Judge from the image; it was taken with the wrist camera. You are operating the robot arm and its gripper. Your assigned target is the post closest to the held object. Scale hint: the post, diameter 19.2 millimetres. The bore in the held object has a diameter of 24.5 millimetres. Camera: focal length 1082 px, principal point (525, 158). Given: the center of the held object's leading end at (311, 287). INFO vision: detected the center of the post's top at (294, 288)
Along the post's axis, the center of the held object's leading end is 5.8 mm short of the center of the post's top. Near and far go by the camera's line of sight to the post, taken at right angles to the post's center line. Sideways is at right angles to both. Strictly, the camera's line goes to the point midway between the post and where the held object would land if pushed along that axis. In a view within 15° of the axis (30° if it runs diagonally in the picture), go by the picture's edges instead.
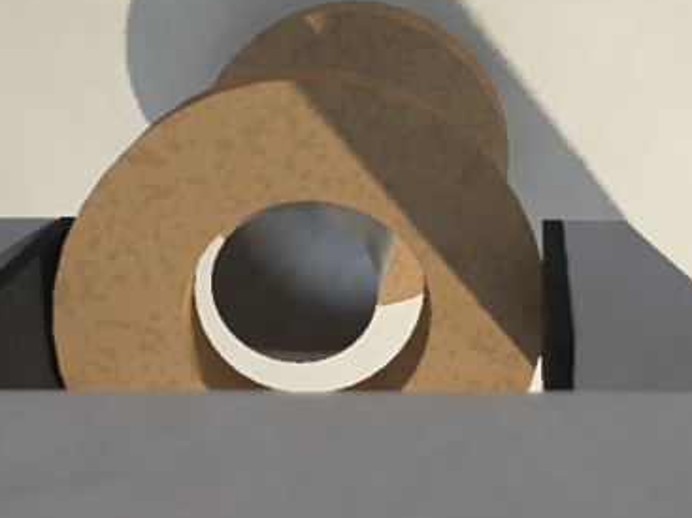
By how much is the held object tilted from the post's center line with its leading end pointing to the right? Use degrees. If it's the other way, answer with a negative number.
-6

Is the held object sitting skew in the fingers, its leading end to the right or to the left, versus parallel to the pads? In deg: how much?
9° left

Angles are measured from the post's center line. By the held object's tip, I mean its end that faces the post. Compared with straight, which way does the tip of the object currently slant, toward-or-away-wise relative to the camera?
Away from the camera

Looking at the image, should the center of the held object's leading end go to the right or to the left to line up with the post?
left

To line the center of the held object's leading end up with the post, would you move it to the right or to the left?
left

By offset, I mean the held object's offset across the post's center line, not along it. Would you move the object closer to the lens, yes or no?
No

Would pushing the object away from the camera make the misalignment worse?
No

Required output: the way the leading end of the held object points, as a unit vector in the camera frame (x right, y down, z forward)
[-0.17, -0.20, 0.97]

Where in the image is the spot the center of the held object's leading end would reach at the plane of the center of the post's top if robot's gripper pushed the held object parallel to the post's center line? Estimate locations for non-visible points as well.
(320, 266)

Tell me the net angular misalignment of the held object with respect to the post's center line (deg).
11
